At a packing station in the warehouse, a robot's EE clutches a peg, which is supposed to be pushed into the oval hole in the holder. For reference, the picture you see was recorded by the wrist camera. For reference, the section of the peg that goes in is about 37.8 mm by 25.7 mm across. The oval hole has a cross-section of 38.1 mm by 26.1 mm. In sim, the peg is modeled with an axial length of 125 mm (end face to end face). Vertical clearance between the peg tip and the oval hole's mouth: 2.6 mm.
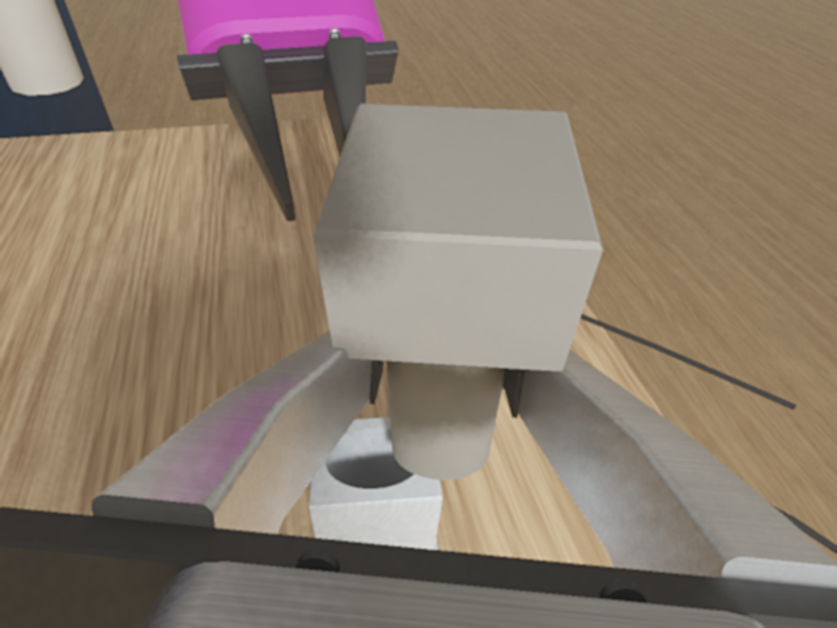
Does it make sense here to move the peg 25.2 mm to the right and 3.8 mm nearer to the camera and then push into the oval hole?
Not yet. That move goes the wrong way. Swing the peg's top 2° to the right and 2° further from the camera, pivoting on its leading end. Turn it 10° anticlockwise, as seen from its top. Move the peg 25.2 mm to the left and 3.8 mm nearer to the camera. Then guide it straight in.

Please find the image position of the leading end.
(440, 448)

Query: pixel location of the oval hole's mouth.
(374, 457)

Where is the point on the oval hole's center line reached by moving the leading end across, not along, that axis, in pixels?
(374, 453)

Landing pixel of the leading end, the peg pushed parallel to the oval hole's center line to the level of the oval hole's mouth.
(439, 452)
